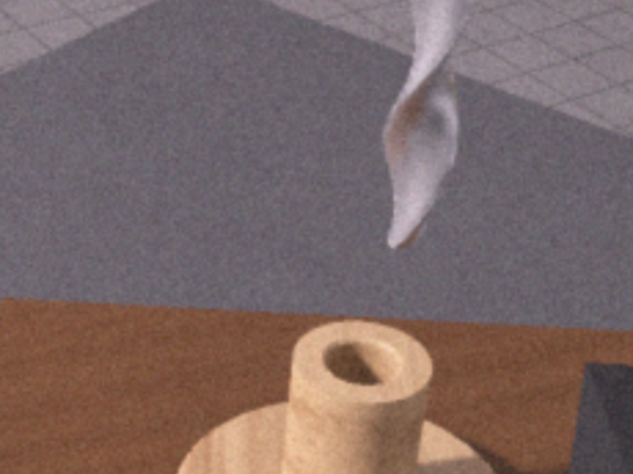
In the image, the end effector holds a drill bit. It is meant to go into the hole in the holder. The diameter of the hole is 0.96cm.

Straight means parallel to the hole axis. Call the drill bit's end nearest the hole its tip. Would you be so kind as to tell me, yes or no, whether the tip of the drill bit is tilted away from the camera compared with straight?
Yes
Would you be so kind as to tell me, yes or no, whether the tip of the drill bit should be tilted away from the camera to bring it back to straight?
No
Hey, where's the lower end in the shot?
(407, 230)
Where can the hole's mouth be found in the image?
(362, 360)
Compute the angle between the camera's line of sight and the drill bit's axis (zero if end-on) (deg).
55.9°
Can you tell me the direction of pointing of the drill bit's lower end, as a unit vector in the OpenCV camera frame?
[-0.04, 0.75, 0.66]
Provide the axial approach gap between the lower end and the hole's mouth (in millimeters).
19.9 mm
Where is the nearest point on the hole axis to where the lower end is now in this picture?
(379, 226)
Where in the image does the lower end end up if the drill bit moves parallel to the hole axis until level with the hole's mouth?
(388, 364)
